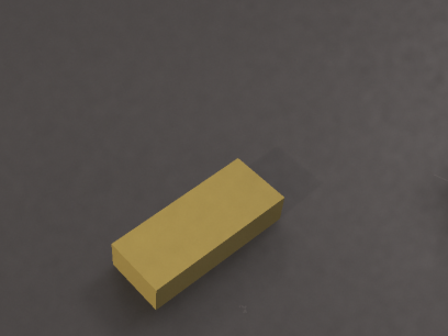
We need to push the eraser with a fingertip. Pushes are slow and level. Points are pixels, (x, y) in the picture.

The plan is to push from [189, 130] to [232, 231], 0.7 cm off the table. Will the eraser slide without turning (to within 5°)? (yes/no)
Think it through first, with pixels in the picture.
In the picture, it goes mostly down.
The center of mass is at [198, 230].
The push's line passes right of the center of mass.
Pushing down, right of the center of mass, turns it clockwise.
Answer: no
